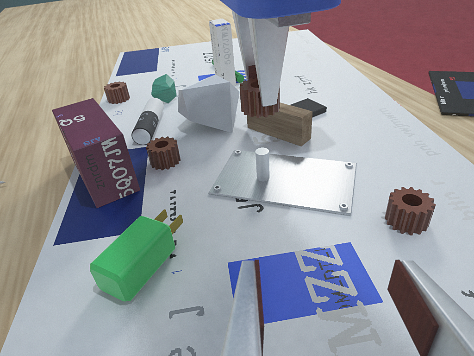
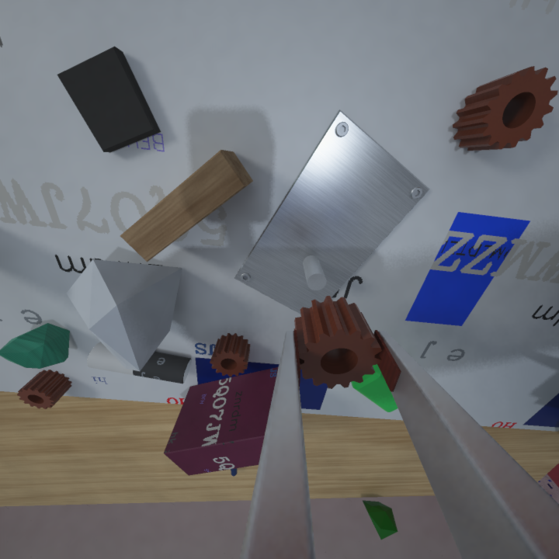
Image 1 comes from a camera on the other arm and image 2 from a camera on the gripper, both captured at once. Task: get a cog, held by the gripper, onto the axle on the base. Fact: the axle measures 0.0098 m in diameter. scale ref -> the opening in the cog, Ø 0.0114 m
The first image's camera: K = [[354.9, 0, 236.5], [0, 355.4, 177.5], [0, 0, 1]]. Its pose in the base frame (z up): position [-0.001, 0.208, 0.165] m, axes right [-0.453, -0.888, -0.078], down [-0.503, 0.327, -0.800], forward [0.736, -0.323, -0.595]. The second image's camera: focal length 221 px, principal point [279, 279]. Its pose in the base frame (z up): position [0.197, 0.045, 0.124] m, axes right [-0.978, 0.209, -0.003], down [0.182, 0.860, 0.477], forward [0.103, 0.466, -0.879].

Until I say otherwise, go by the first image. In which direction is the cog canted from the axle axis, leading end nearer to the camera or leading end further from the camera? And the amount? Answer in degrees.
0 degrees
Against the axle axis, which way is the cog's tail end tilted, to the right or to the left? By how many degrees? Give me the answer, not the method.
0 degrees
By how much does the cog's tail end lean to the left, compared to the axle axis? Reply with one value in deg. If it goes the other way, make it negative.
0
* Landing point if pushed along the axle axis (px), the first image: [262, 150]
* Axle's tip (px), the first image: [262, 151]
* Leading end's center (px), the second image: [328, 324]
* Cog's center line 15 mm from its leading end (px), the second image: [337, 355]
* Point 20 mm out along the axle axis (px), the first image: [261, 126]
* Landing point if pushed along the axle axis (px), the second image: [315, 281]
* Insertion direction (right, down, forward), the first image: [0.08, 0.80, 0.60]
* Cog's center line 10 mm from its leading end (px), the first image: [259, 95]
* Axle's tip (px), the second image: [316, 282]
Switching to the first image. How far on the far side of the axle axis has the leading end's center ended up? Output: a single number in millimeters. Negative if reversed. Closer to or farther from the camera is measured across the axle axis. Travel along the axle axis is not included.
0.6
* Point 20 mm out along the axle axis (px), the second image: [323, 305]
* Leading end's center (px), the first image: [260, 109]
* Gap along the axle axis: 33.1 mm
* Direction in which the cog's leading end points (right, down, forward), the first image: [0.08, 0.80, 0.60]
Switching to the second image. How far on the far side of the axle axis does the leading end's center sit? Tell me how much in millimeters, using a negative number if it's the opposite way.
-0.3
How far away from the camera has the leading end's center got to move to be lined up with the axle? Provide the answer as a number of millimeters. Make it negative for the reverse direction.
0.3
